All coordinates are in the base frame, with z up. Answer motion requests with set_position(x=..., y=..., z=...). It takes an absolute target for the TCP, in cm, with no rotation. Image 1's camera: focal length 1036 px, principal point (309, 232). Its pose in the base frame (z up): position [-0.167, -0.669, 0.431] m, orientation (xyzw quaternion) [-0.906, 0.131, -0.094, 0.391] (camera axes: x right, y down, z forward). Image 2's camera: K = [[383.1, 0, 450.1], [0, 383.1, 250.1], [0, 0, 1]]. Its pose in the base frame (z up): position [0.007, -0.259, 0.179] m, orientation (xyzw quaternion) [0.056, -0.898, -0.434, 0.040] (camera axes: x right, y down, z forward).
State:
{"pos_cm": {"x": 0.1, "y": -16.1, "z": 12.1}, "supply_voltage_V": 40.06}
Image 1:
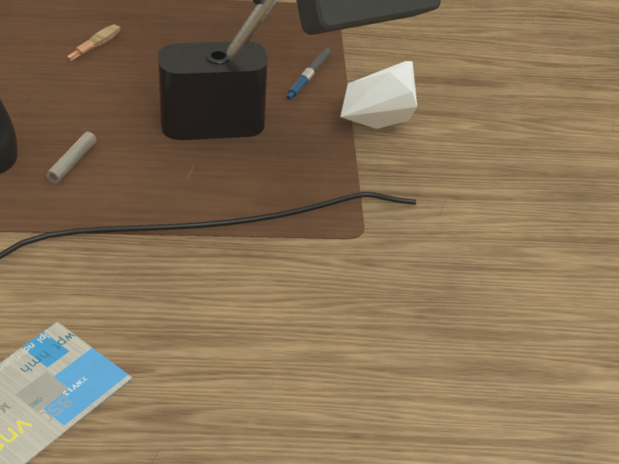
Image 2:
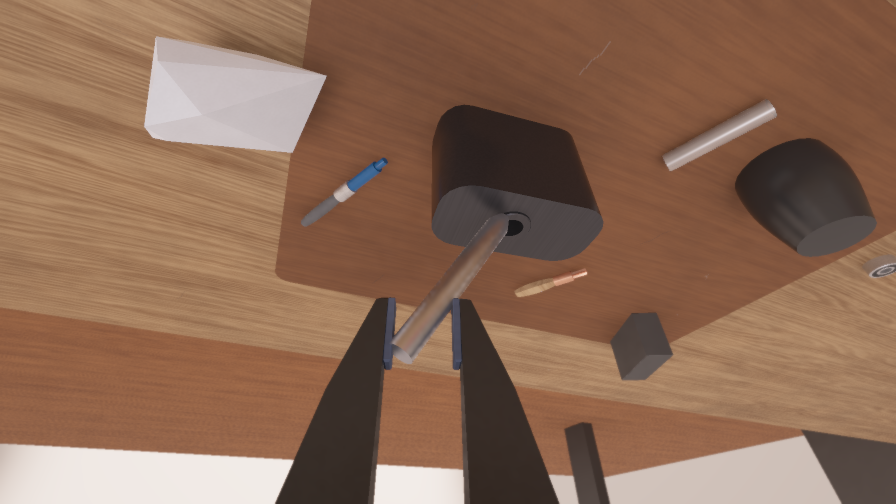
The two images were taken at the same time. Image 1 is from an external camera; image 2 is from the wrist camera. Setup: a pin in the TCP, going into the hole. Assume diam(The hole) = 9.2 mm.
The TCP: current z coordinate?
12.1 cm

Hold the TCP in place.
set_position(x=0.1, y=-16.1, z=12.1)

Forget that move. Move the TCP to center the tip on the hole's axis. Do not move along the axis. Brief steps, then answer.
Now at {"x": 0.1, "y": -16.1, "z": 12.1}
Move by {"x": -0.5, "y": 0.6, "z": 0.0}
x: 0.1 - 0.5 = -0.4
y: -16.1 + 0.6 = -15.5
z: 12.1 + 0.0 = 12.1
So: set_position(x=-0.4, y=-15.5, z=12.1)
